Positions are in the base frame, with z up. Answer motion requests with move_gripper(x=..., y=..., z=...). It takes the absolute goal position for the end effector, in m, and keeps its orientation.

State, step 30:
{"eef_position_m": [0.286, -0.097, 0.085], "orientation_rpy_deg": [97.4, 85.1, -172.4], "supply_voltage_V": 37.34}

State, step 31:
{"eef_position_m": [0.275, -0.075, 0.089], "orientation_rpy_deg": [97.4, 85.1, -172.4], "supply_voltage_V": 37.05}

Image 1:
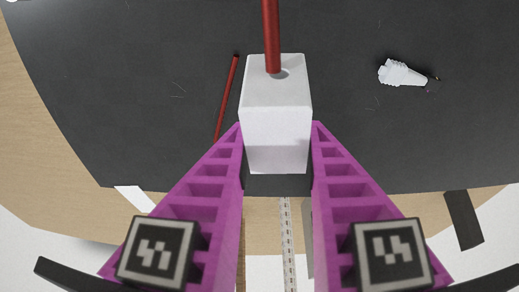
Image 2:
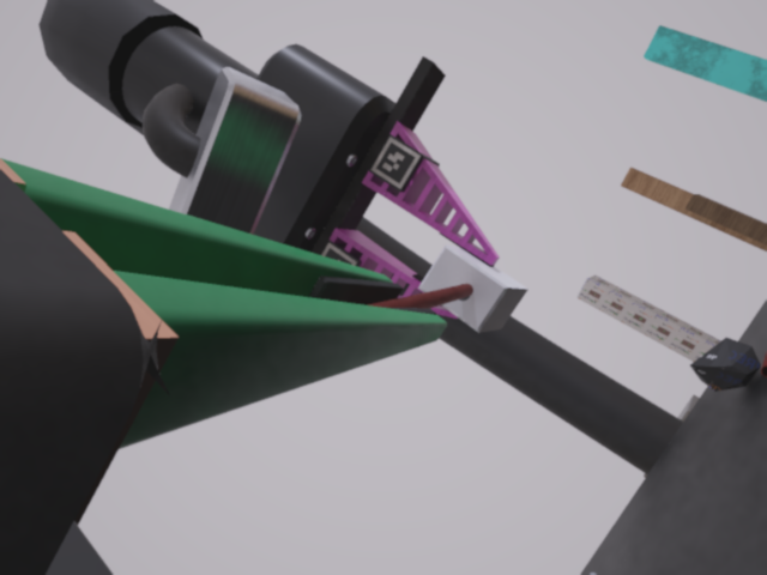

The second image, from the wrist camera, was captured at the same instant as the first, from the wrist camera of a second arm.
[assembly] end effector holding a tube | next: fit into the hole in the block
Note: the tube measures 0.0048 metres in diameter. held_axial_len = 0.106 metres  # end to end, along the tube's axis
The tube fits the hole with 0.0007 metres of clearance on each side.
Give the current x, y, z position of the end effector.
[0.275, -0.075, 0.089]
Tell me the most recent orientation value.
[97.4, 85.1, -172.4]
